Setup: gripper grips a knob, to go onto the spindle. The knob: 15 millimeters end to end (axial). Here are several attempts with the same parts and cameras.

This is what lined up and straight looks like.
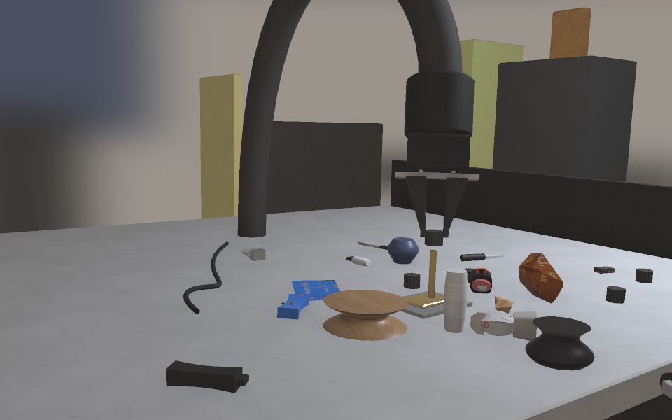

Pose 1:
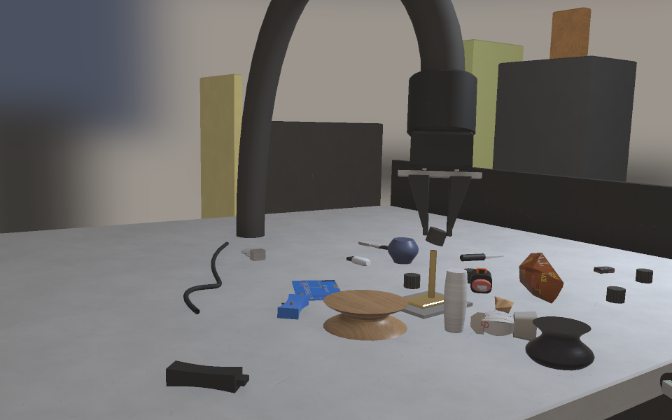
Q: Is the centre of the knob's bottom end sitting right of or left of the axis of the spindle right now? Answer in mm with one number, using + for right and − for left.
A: 0.2
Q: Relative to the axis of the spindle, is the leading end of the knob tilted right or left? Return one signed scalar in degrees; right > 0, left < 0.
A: -17
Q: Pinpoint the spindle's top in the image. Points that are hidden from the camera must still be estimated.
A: (433,250)

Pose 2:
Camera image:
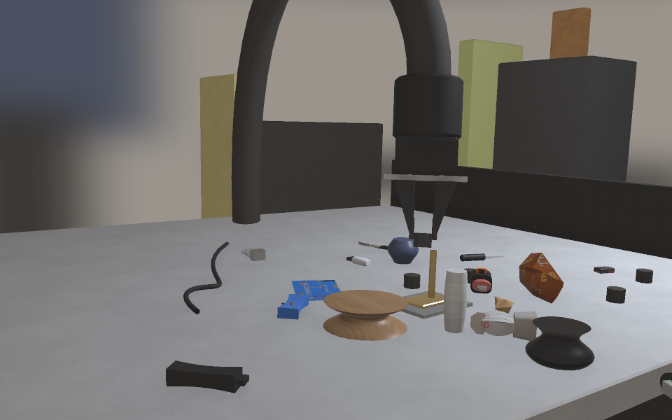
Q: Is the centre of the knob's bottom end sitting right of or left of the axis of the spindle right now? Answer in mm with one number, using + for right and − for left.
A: -12.2
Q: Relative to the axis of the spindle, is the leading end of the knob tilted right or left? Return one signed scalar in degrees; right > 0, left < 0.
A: 0
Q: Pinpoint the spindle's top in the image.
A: (433,250)
